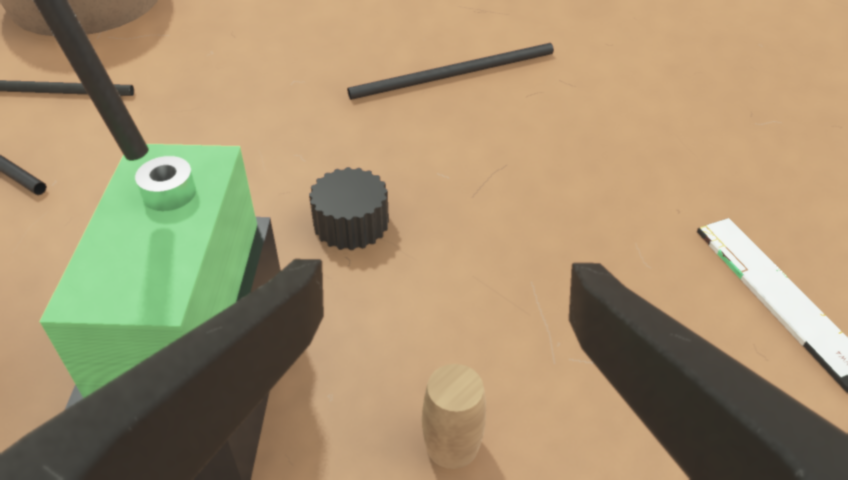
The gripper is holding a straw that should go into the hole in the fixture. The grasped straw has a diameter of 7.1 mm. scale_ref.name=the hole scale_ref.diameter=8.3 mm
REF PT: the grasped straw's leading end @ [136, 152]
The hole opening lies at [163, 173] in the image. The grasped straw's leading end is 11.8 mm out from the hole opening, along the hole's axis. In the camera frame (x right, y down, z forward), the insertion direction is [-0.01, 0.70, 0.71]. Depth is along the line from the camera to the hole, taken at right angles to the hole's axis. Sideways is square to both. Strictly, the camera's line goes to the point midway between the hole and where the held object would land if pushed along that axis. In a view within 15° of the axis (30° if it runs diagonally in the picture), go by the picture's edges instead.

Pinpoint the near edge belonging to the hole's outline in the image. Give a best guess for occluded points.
[165, 181]
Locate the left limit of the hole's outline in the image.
[149, 176]
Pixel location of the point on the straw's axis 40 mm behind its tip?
[67, 30]
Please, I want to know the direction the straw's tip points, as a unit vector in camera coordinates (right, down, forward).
[0.16, 0.68, 0.71]
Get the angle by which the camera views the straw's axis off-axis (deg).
58 degrees
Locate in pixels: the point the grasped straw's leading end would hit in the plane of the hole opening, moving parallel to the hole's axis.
[147, 183]
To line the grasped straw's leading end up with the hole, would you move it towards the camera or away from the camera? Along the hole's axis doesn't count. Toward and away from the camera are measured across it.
Away
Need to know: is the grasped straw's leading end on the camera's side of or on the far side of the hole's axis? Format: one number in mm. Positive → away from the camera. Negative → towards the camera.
-3
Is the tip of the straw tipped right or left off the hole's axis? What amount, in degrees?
Right, 9 degrees
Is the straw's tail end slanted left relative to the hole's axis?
Yes
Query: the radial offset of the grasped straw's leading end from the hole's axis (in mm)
6 mm
